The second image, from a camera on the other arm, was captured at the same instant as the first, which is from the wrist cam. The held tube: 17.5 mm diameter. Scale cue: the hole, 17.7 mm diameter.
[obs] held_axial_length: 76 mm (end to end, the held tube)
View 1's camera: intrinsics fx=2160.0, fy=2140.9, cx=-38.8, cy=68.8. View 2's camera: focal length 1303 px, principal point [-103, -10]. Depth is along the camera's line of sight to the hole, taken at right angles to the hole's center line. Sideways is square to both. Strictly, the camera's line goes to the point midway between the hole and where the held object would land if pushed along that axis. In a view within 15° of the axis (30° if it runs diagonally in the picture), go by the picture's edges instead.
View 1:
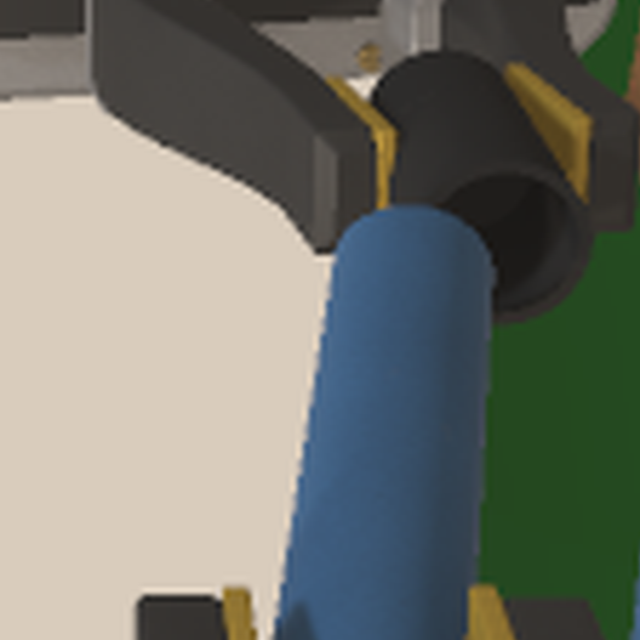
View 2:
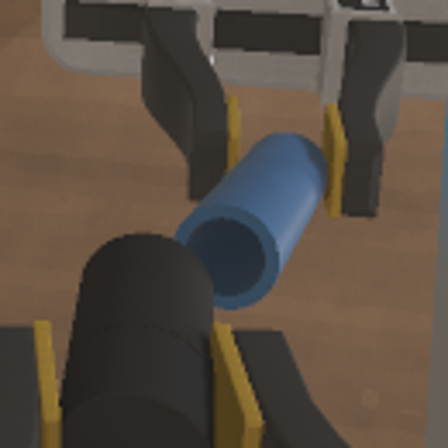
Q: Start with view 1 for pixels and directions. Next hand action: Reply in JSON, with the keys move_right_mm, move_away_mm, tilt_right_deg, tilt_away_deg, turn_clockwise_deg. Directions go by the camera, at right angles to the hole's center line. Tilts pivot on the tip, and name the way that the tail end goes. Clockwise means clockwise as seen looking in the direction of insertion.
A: {"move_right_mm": 10.4, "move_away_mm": 6.4, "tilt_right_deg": 16, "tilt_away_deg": -7, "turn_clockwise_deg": 0}

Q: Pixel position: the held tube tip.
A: [412, 270]

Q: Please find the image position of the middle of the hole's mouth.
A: [502, 243]

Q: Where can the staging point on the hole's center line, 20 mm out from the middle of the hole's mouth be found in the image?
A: [538, 315]

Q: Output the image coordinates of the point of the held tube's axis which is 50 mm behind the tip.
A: [378, 584]

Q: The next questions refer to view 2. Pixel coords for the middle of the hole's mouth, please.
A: [146, 292]

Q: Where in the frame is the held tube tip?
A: [224, 257]

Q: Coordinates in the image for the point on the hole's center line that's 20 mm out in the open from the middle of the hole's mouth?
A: [151, 233]

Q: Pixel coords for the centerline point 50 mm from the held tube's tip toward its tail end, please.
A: [269, 195]

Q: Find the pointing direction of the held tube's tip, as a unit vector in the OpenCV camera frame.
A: [-0.41, 0.06, -0.91]

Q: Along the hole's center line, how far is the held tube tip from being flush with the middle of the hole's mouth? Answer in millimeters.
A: 11 mm

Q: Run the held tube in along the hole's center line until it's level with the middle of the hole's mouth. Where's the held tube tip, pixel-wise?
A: [225, 292]

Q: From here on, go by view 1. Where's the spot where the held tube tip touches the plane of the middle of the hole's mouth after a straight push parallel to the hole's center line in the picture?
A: [397, 232]
